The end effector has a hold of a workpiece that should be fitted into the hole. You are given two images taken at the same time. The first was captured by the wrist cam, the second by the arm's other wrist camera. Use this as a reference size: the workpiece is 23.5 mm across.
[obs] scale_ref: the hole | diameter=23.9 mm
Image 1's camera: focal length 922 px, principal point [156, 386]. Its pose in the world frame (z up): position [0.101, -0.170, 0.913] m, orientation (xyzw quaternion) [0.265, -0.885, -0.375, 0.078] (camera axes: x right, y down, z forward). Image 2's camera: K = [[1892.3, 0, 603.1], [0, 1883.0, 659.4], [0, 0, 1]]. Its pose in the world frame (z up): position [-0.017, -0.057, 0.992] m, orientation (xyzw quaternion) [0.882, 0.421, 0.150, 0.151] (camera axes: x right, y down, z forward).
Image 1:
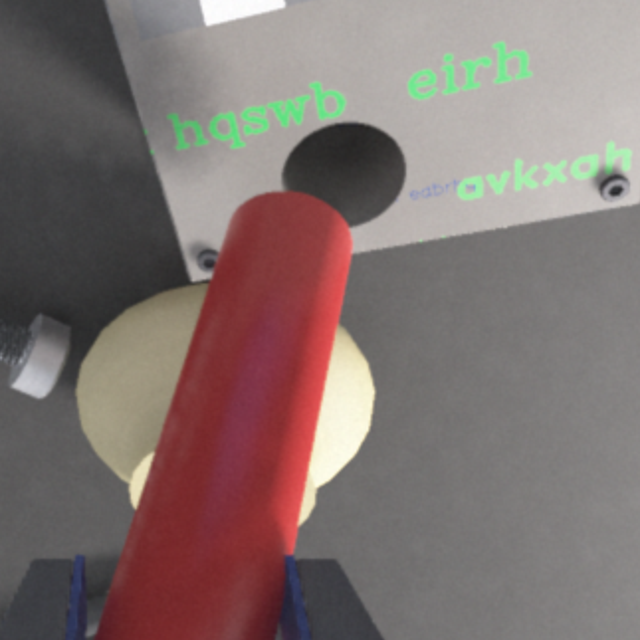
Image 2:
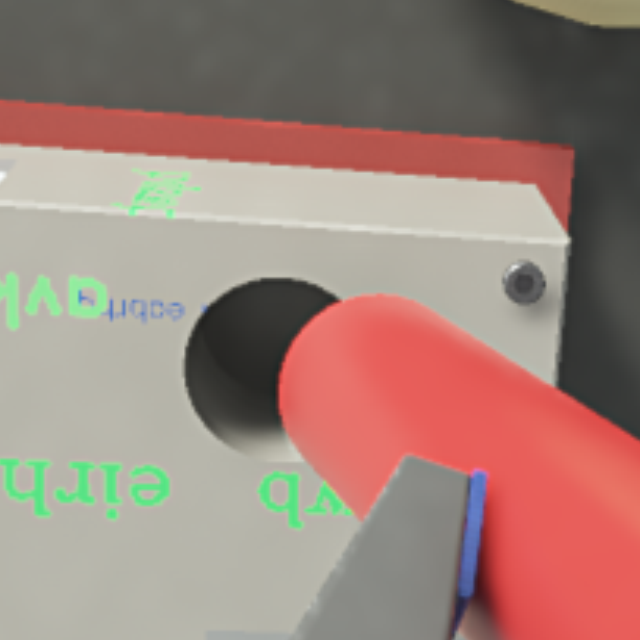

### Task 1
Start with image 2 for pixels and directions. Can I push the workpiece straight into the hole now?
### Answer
No. Swing the workpiece's tail end 13.1 deg to the left, pivoting on its leading end. Move the workpiece 11.6 mm to the left and 0.8 mm toward the bottom of the picture. Then push it straight in.

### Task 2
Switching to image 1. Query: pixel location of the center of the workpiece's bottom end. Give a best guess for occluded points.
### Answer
[288, 241]

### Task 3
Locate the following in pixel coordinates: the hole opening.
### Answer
[343, 177]

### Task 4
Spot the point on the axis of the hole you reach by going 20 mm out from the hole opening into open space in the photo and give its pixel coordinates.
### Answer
[352, 238]

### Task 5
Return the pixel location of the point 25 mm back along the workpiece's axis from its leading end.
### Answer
[263, 338]

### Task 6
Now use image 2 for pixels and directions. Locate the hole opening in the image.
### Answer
[280, 371]

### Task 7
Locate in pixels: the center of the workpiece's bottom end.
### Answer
[377, 392]

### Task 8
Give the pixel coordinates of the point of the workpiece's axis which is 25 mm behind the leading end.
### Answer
[436, 442]

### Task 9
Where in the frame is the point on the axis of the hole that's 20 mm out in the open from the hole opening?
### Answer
[277, 415]

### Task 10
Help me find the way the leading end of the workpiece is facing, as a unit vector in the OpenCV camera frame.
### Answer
[-0.36, -0.34, 0.87]

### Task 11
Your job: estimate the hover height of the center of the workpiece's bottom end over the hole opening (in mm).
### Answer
14.7

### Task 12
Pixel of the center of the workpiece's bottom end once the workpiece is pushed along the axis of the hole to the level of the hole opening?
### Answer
[373, 362]

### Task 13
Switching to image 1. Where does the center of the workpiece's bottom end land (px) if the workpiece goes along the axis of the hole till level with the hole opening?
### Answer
[285, 197]

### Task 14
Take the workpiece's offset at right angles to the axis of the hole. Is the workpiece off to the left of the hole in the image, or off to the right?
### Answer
It's off to the left.

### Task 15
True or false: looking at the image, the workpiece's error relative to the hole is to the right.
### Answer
False
